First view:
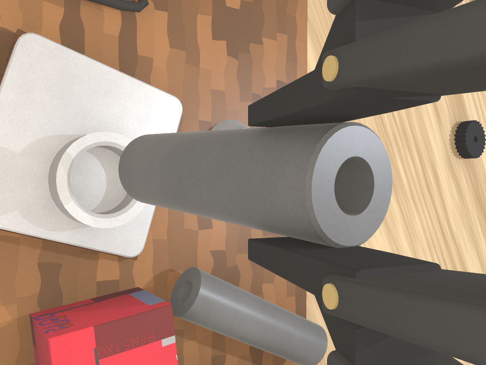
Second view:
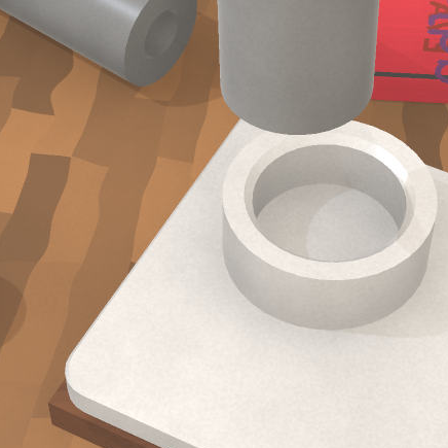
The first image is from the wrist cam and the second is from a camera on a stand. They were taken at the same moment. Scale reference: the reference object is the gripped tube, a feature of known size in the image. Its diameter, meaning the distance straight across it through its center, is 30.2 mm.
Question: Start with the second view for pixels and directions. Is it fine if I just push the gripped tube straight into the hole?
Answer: Not yet. Swing the gripped tube's back end 4° toward the camera, pivoting on its tip. Move the gripped tube 8 mm right and 4 mm away from the camera. Then slide it straight in.
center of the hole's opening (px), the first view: [107, 179]
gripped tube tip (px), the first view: [152, 169]
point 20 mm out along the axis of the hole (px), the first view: [120, 179]
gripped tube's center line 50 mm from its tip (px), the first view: [213, 174]
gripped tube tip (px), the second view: [296, 83]
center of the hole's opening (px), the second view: [329, 195]
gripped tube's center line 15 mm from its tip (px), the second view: [297, 22]
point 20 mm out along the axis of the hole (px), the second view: [335, 131]
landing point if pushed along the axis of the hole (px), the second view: [290, 205]
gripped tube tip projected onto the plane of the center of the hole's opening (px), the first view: [123, 170]
